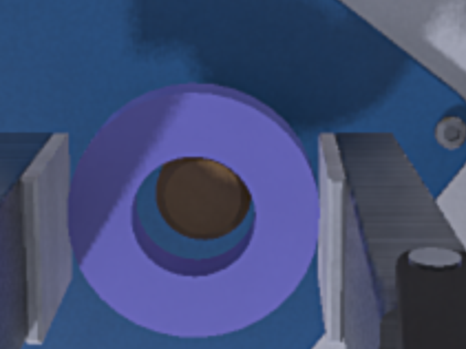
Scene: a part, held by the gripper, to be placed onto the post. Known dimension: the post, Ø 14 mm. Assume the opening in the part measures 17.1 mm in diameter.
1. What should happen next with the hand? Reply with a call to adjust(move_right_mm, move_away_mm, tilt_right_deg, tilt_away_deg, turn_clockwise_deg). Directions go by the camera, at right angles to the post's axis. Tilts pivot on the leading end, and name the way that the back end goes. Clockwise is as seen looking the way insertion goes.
adjust(0.8, -0.5, 0, 0, 0)
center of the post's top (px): [203, 197]
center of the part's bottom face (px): [196, 201]
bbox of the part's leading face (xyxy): [75, 82, 317, 316]
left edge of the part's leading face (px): [76, 180]
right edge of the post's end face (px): [240, 203]
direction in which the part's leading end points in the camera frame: [0.00, -0.15, 0.99]
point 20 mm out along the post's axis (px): [194, 244]
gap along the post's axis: 1.1 mm
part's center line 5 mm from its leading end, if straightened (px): [194, 212]
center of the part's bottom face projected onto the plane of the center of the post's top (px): [196, 199]
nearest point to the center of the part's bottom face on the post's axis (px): [202, 199]
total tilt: 0°
